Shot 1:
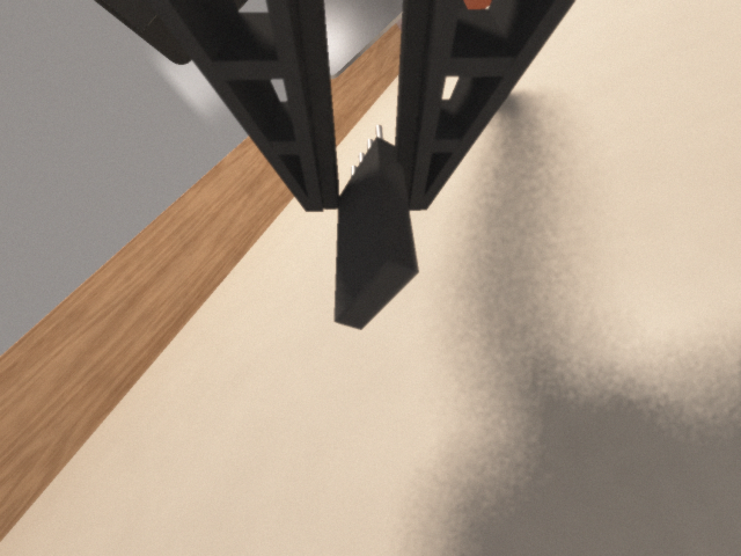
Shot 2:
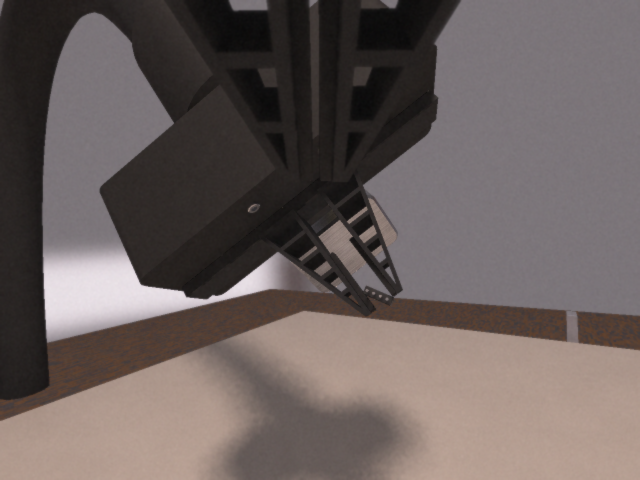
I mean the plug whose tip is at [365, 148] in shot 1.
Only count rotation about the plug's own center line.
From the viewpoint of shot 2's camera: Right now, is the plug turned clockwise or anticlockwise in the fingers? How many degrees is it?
anticlockwise, 30 deg
